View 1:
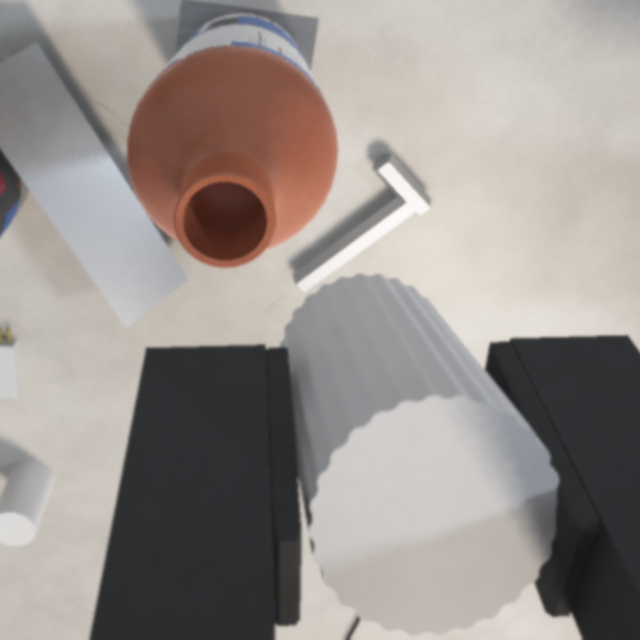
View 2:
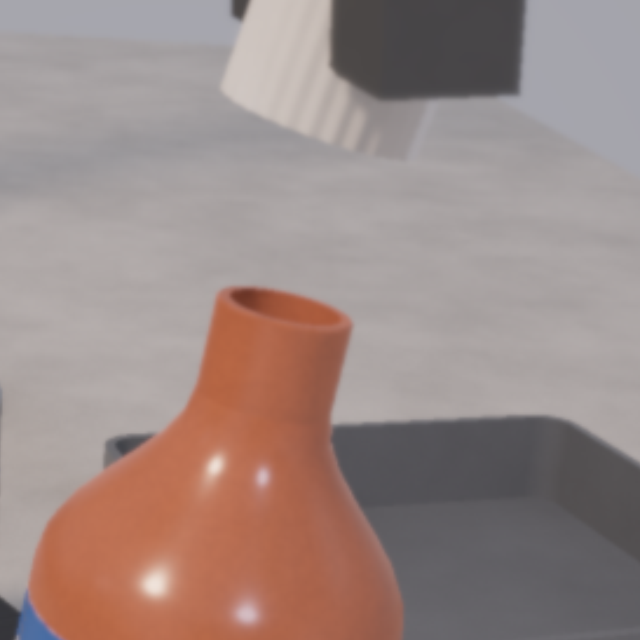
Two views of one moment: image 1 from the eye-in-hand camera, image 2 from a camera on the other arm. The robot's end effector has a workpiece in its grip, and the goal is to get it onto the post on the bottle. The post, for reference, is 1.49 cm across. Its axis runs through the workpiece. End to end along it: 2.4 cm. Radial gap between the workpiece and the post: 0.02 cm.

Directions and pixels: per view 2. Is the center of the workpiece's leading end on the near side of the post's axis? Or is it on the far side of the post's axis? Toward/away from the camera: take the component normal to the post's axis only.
Near side
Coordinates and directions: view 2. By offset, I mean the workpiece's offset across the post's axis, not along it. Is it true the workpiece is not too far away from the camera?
Yes
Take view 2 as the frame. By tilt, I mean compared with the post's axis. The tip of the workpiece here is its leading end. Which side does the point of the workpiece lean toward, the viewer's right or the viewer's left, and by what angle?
The viewer's left, 7°
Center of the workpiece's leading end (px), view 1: (363, 356)
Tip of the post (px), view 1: (225, 221)
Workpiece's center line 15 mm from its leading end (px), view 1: (402, 442)
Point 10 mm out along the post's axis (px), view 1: (221, 253)
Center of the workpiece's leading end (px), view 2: (318, 122)
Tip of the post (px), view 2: (285, 306)
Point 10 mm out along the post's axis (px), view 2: (307, 216)
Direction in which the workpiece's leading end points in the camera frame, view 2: [-0.32, 0.90, 0.30]
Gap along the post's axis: 22.2 mm
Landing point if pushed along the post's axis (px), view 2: (265, 346)
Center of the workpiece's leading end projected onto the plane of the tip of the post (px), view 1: (337, 263)
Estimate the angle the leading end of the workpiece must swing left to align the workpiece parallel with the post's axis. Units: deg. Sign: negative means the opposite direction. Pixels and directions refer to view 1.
-4
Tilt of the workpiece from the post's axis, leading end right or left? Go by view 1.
Left
